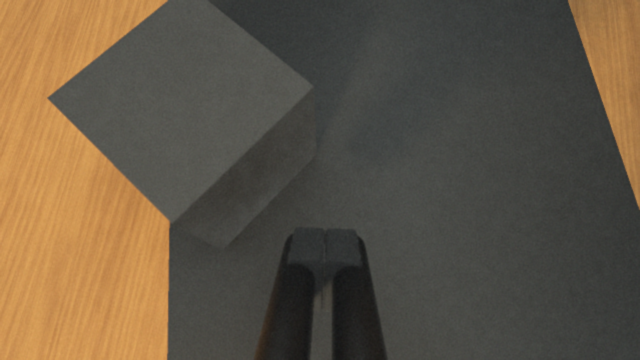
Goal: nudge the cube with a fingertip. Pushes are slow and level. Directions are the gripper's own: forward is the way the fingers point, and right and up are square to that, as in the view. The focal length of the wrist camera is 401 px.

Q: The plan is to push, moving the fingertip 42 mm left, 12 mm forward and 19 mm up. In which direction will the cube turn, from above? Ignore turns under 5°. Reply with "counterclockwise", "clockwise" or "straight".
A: clockwise

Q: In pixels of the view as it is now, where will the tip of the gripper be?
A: (207, 181)

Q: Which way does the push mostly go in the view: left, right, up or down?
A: left

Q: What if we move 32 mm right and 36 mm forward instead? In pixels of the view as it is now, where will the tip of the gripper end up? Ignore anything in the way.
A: (403, 216)

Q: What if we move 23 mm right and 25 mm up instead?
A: (400, 180)

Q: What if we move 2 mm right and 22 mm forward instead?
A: (332, 227)

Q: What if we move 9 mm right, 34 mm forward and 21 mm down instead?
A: (346, 263)

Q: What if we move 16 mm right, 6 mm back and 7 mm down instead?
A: (373, 279)
